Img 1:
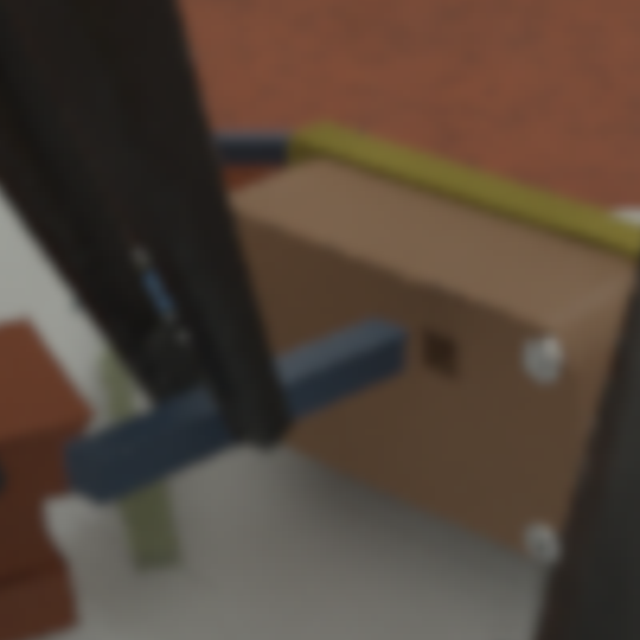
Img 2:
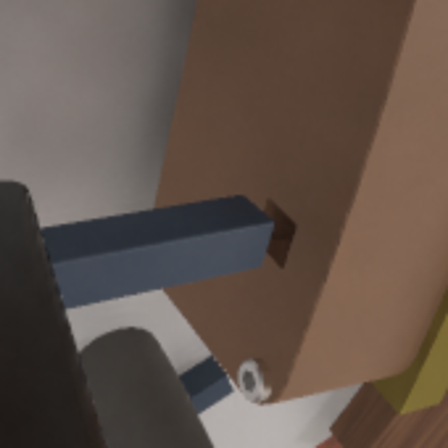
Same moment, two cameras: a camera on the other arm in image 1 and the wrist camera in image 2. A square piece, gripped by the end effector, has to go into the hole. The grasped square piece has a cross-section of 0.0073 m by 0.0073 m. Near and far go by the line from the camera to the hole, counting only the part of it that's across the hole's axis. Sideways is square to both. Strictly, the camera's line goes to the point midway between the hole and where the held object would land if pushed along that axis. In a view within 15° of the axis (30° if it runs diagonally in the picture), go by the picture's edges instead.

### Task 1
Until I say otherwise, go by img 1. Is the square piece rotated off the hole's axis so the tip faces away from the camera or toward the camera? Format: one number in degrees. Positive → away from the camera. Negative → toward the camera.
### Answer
4
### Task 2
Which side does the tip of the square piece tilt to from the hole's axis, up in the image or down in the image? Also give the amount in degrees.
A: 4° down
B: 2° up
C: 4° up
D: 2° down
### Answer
A
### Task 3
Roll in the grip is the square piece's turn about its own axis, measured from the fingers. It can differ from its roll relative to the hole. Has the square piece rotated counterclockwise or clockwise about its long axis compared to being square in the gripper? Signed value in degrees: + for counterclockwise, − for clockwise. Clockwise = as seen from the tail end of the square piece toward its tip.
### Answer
-7
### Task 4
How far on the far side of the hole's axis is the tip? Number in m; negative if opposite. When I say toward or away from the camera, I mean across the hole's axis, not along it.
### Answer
0.0005
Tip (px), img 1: (390, 344)
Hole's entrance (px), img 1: (438, 353)
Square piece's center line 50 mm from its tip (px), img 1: (155, 444)
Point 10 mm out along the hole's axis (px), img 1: (397, 377)
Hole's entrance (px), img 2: (275, 233)
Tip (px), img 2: (251, 230)
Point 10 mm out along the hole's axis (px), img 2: (217, 239)
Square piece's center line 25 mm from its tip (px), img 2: (89, 261)
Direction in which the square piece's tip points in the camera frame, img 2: [0.90, -0.18, 0.39]
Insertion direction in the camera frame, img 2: [0.94, -0.12, 0.33]
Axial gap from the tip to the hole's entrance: 0.0077 m
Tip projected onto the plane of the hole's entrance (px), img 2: (296, 225)
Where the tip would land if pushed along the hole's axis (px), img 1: (421, 327)
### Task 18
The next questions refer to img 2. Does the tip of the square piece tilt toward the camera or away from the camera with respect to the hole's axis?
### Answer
Away
